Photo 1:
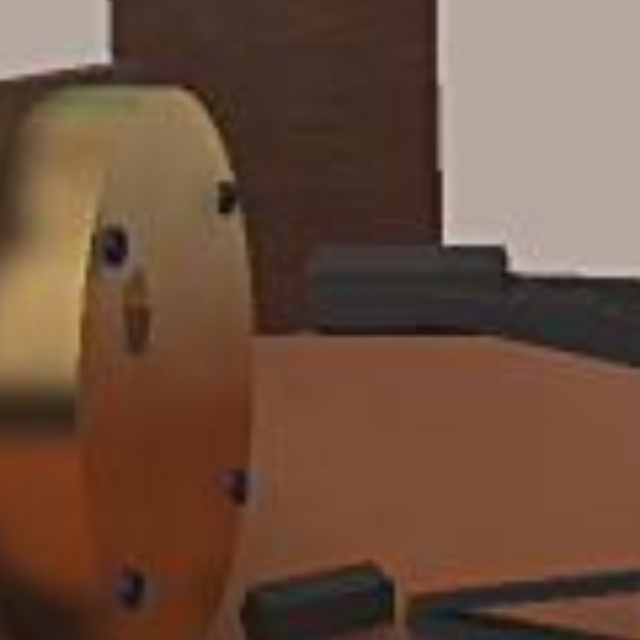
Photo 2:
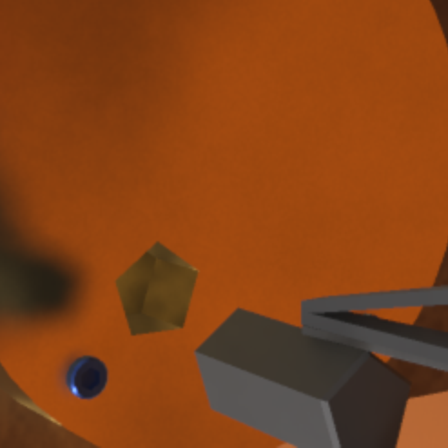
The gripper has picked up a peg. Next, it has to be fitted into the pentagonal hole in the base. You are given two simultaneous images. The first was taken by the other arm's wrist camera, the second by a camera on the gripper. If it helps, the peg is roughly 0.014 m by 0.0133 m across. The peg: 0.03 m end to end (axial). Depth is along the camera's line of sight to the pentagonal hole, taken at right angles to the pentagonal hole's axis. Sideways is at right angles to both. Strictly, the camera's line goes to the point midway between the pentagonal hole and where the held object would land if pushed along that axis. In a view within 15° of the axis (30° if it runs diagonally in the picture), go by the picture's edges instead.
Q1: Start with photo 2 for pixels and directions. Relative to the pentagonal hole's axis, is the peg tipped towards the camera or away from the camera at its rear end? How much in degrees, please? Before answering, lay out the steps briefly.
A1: Leading end at [235, 359]
30 mm back along its center line: [368, 410]
If it were straight, that would be at [368, 410]
The difference has a component of 0.0 px away from the camera
At about 6.37 px/mm, that's 0.0 / 6.37 = 0.0 mm
Its rear end leans asin(0.0 / 30) = 0° that way
=> 0°
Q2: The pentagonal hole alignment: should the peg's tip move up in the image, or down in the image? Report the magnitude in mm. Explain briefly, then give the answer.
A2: Leading end at [235, 359], pentagonal hole at [157, 291]
Gap along the axis ≈ 29.4 mm
Pushed straight in, it lands at [134, 321]
Its miss has a component of 36.3 px down in the image
Scale that way ≈ 6.56 px/mm
Offset = 36.3 / 6.56 = 5.5 mm
=> 5.5 mm up
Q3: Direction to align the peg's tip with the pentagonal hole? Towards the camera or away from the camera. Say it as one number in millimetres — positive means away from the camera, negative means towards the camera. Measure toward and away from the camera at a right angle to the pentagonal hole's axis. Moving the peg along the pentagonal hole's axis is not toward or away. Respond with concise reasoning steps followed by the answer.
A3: Photo 2: leading end at [235, 359], pentagonal hole at [157, 291]
Photo 1: leading end at [310, 293], pentagonal hole at [137, 314]
Let g be the gap along the axis, d the offset away from photo 2's camera, and s the offset downward in photo 2
s ≈ 5.5 mm
In photo 2 it looks 13.2 mm out along the axis: 0.52 g + 0.86 d - 0.02 s = 13.2
In photo 1 it looks 26.4 mm out along the axis: 0.95 g - 0.07 d - 0.31 s = 26.4
Solving: g = 29.4 mm, d = -2.3 mm
=> 2.3
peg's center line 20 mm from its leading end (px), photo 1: [439, 293]
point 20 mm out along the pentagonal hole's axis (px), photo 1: [259, 315]
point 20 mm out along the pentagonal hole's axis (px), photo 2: [225, 313]
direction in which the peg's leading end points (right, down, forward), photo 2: [-0.56, 0.00, 0.83]
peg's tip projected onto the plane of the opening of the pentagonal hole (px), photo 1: [127, 293]
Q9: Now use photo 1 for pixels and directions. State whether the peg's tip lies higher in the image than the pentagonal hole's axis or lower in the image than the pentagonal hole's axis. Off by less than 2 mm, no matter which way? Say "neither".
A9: higher
